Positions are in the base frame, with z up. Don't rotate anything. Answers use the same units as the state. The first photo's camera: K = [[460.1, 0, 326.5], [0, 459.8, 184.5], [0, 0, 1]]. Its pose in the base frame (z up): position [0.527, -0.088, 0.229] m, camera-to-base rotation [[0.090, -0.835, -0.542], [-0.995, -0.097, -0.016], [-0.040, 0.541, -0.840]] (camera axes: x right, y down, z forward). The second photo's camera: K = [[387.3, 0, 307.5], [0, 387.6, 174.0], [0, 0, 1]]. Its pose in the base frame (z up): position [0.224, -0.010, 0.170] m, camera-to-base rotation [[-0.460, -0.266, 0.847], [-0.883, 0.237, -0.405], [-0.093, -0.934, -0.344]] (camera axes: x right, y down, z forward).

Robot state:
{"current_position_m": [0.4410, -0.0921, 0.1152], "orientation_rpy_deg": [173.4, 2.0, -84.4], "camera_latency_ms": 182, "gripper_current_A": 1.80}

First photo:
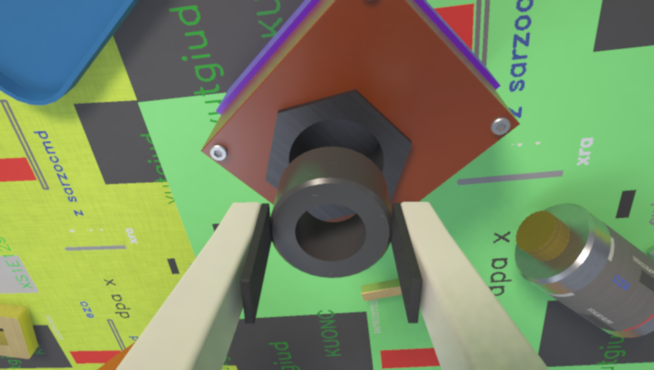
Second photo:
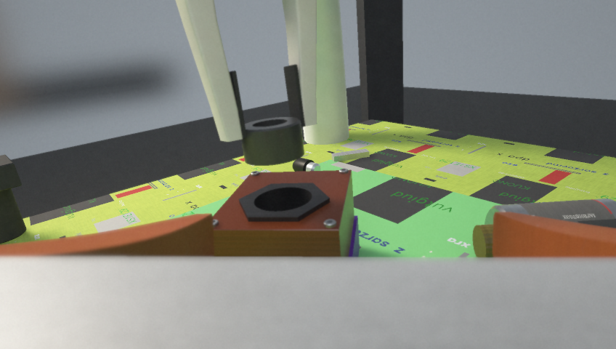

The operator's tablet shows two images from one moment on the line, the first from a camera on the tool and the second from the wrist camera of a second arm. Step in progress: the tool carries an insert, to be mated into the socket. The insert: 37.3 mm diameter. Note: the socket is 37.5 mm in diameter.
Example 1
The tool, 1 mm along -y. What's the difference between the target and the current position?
[0.0000, -0.0010, 0.0000]
